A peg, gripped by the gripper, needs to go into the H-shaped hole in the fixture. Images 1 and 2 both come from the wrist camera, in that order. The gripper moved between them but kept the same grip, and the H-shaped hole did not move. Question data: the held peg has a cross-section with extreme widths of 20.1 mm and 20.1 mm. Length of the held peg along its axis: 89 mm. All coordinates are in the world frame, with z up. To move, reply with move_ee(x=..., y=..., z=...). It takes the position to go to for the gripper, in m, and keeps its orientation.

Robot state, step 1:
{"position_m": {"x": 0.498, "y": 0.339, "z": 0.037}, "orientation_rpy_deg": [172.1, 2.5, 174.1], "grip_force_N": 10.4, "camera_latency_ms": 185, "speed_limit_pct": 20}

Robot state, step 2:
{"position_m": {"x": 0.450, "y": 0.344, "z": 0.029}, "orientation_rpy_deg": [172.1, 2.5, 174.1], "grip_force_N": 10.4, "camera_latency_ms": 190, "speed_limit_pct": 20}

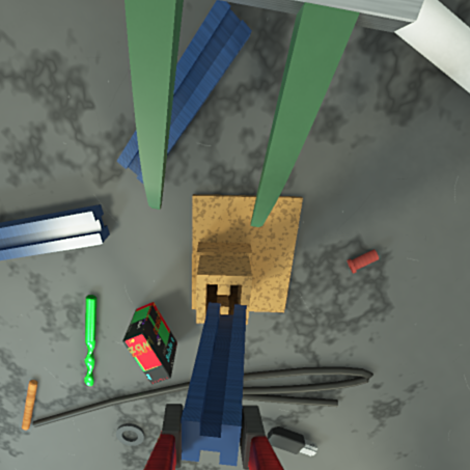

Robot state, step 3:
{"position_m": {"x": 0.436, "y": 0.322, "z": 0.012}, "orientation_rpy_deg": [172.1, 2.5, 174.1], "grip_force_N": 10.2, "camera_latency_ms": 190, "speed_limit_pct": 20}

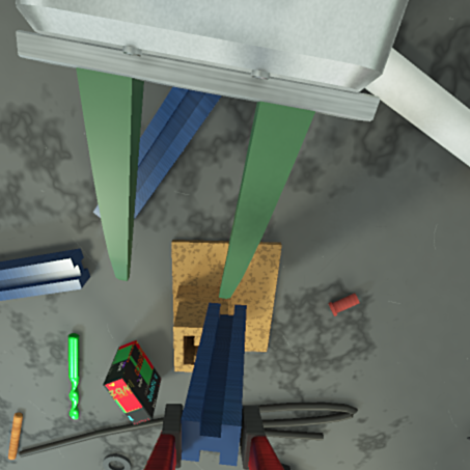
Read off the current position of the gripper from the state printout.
{"x": 0.436, "y": 0.322, "z": 0.012}
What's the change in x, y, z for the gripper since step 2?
{"x": -0.014, "y": -0.022, "z": -0.017}
